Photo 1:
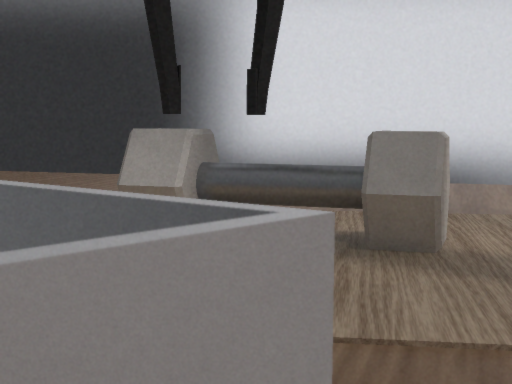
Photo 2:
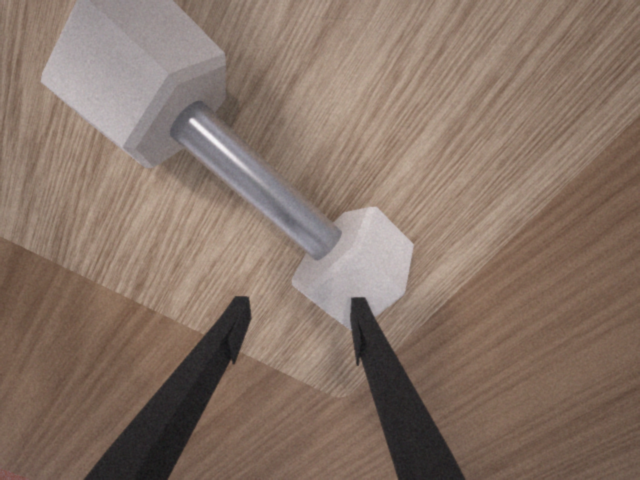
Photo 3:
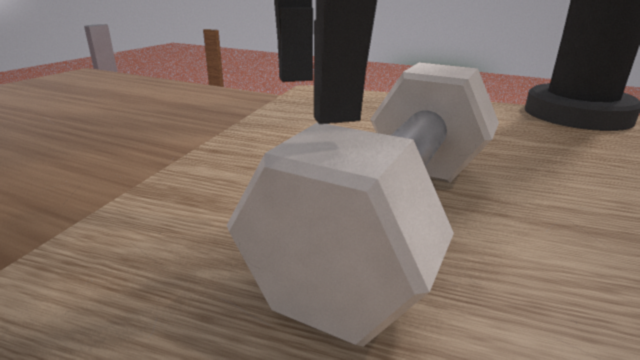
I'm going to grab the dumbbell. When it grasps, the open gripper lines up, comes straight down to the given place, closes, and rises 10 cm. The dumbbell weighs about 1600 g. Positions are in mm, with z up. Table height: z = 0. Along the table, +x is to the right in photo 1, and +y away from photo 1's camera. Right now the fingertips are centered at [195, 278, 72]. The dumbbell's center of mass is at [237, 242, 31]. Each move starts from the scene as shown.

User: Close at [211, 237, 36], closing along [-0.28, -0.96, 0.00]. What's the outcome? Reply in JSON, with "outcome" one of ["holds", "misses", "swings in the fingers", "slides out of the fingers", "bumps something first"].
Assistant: {"outcome": "slides out of the fingers"}

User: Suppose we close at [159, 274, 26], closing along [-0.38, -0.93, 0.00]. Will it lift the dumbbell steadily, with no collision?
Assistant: No

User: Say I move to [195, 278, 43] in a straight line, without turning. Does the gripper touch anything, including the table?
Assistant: Yes.

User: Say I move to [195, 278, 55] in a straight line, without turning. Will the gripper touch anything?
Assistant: Yes

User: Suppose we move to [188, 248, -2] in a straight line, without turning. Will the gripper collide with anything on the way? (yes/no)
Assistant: yes
